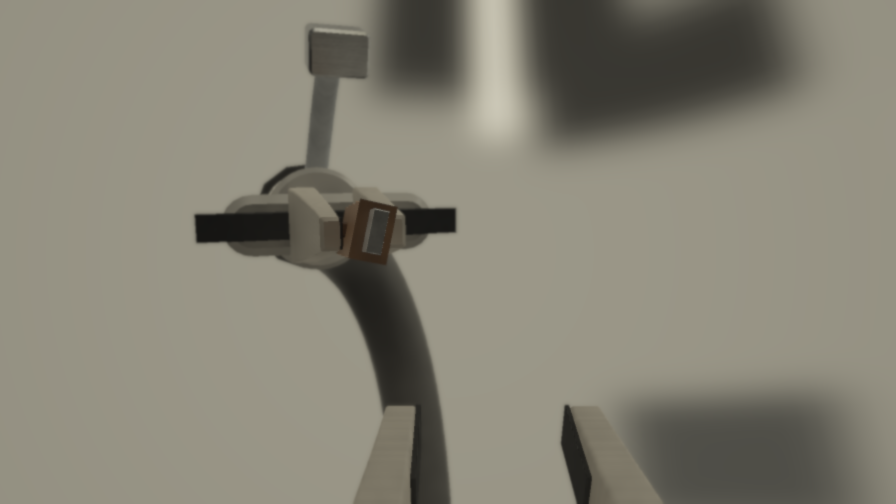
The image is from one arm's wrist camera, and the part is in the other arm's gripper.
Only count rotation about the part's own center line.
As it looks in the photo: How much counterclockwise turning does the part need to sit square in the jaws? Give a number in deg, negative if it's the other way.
14
